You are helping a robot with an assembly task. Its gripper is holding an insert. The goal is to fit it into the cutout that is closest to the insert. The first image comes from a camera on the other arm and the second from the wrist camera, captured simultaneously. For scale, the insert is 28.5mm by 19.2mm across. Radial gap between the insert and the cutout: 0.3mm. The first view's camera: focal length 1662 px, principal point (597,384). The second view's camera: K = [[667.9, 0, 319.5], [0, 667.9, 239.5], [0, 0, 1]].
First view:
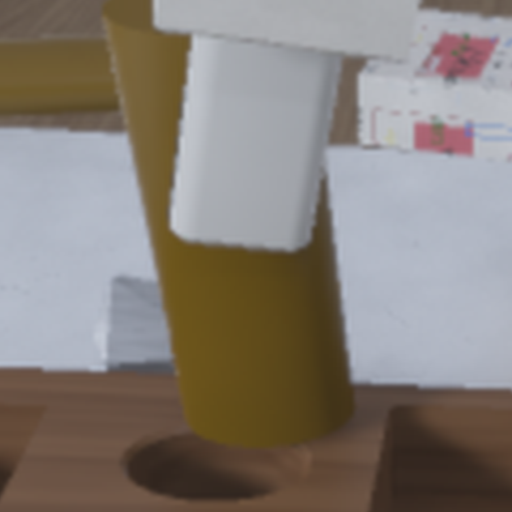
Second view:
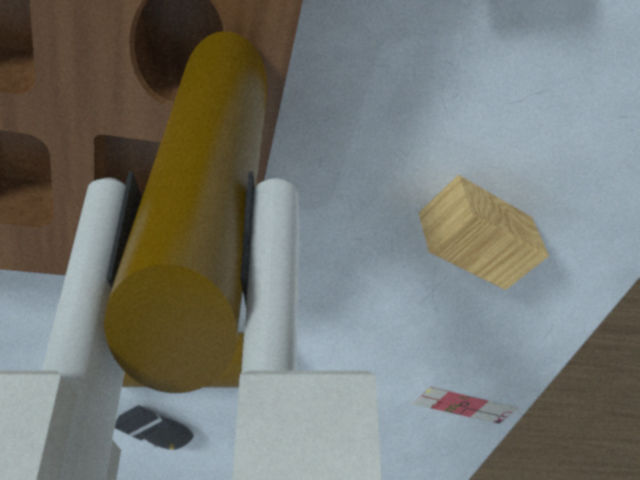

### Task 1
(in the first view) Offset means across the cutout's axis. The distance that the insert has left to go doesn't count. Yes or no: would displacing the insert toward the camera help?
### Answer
Yes

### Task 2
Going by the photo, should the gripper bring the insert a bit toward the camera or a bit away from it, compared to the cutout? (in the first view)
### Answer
A bit toward the camera, 9.2 mm.

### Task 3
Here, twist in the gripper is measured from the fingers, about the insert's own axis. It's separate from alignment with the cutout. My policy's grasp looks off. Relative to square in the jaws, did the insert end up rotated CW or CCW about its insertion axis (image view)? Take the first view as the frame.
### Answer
CW

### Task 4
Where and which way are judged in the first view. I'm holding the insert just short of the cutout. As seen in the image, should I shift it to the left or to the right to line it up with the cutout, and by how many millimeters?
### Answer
To the left, 9.4 mm

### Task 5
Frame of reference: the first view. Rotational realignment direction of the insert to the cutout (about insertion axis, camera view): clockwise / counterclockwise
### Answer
clockwise

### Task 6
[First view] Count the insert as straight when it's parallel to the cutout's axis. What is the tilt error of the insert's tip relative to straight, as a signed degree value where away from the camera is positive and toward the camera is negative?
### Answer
+4.1°

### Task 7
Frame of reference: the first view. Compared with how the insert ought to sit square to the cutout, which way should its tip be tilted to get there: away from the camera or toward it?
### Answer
Toward it

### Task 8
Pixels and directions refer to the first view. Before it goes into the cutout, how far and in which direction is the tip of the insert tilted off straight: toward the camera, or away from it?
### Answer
4.1° away from the camera

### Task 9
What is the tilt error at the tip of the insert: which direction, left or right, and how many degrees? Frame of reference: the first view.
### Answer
Right, 3.8°
